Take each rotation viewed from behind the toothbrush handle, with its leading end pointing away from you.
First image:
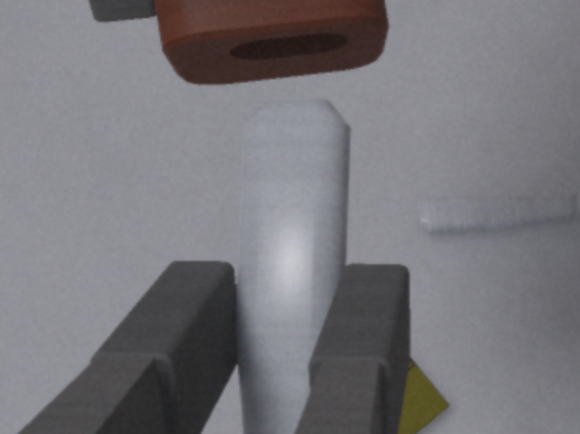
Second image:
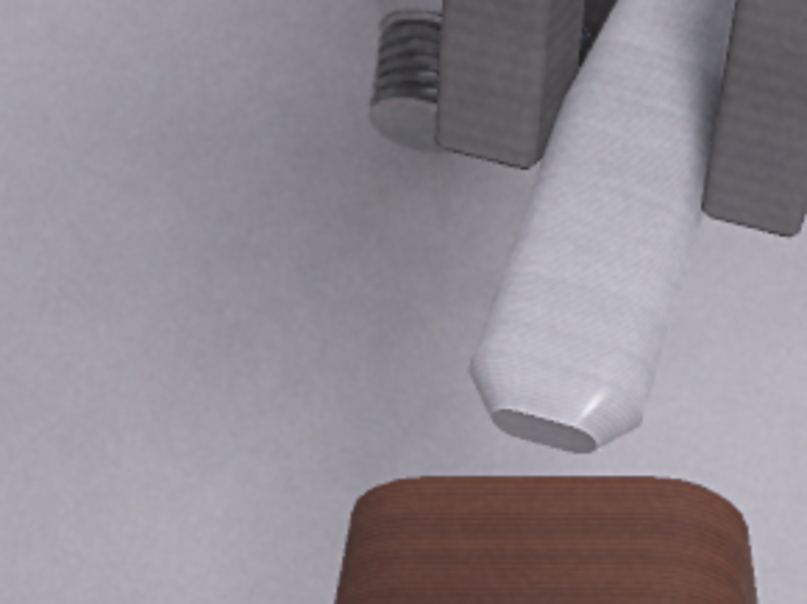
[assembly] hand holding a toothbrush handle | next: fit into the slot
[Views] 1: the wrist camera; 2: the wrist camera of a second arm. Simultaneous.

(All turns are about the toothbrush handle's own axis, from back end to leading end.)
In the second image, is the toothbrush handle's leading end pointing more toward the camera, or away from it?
Toward
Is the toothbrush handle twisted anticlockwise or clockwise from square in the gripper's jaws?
Anticlockwise
